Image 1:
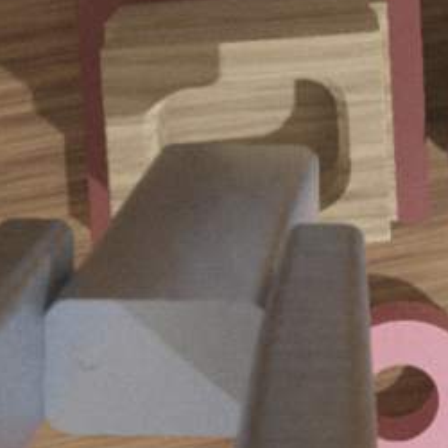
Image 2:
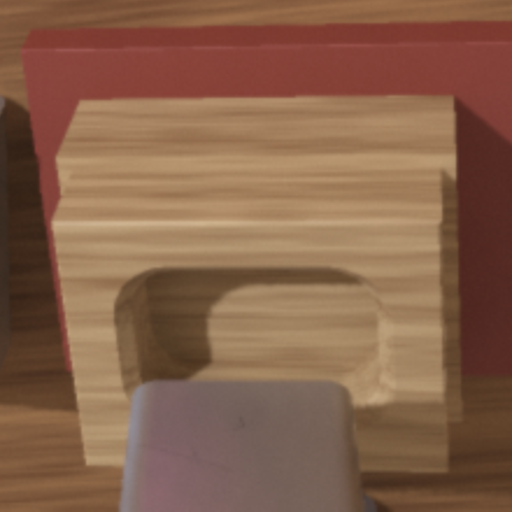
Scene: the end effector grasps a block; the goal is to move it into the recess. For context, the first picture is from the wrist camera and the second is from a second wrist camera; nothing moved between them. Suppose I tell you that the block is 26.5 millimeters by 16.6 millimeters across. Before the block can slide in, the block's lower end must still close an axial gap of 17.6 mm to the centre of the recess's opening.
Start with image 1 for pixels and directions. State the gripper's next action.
Swing the block's back end 5.6° right and 3.8° to the near side, pivoting on its leading end. Twist it 4.1° counterclockwise, as seen from its back end. Then slide it straight in.
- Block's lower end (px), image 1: (237, 193)
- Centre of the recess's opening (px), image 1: (248, 148)
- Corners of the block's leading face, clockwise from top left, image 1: (155, 142), (319, 145), (318, 243), (155, 241)
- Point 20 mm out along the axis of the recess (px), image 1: (237, 194)
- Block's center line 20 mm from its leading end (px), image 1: (208, 257)
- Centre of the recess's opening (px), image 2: (254, 351)
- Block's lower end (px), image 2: (242, 437)
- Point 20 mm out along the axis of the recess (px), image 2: (237, 457)
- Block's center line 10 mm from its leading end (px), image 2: (242, 494)
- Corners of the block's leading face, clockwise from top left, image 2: (130, 379), (353, 379), (350, 493), (133, 493)
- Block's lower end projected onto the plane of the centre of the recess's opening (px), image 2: (256, 345)
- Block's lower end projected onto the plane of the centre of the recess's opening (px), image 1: (246, 153)
